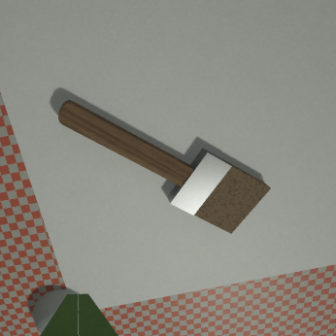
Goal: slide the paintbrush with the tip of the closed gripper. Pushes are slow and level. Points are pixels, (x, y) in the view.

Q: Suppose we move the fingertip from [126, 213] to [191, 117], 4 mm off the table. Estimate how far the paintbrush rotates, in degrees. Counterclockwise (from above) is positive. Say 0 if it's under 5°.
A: -40
